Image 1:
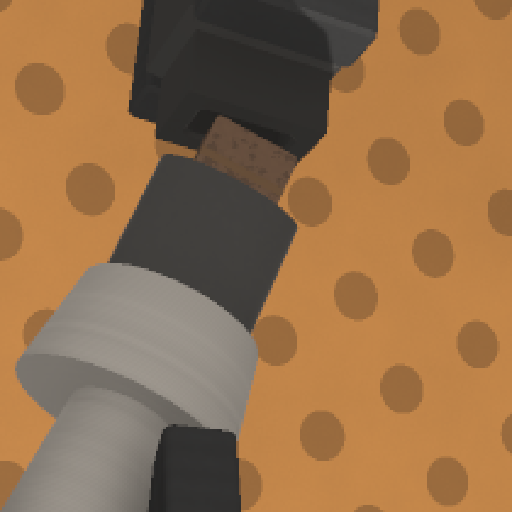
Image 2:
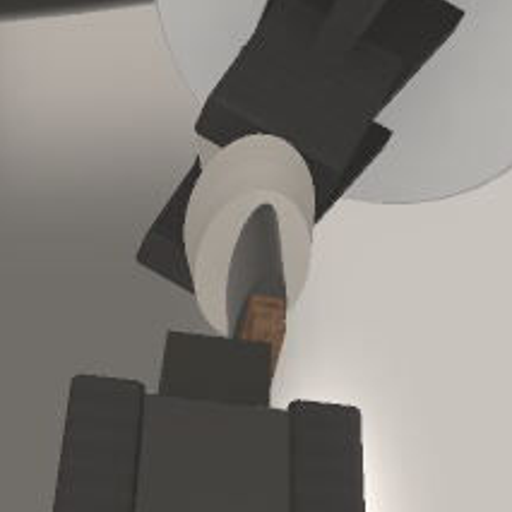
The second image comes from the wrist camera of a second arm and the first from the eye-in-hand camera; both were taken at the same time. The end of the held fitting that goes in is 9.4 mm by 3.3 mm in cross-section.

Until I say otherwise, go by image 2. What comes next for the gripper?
Tilt the held fitting's back end 2.2° right and 17.0° towards the camera, pivoting on its leading end. Roll it 3.9° clockwise, as seen from its back end. Move the held fitting 5 mm left and 1 mm towards the camera. Then guide it straight in.

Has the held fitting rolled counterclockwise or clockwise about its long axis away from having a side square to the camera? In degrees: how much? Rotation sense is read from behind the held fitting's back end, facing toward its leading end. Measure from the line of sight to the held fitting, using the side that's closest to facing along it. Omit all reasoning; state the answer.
16.2° counterclockwise

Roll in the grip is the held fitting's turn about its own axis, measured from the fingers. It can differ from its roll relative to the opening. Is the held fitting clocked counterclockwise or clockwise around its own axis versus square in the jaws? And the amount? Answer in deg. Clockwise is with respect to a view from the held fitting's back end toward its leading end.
8.8° clockwise

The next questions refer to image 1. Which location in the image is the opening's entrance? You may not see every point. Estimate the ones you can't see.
(239, 135)

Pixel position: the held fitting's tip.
(253, 143)

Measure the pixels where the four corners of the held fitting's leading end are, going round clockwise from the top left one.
(220, 114), (296, 156), (284, 172), (210, 131)

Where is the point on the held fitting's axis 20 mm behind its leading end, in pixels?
(182, 292)

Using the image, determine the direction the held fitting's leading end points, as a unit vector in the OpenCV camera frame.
[0.41, -0.81, 0.41]

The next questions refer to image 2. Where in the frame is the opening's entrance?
(208, 392)

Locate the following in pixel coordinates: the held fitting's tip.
(259, 370)

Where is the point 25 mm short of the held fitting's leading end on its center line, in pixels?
(251, 259)

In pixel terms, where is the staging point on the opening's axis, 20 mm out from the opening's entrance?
(215, 252)

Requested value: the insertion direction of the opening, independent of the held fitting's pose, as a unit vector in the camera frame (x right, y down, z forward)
[-0.04, 0.75, -0.66]

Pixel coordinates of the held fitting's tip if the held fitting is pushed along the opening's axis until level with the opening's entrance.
(258, 401)

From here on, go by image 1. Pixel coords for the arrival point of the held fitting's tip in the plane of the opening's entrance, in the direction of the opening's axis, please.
(256, 110)

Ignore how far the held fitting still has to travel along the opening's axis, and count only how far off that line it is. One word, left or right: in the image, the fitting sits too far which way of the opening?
right

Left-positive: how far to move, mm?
2 mm

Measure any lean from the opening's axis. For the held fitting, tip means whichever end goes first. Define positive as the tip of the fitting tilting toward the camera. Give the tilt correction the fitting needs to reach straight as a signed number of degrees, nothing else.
6.4
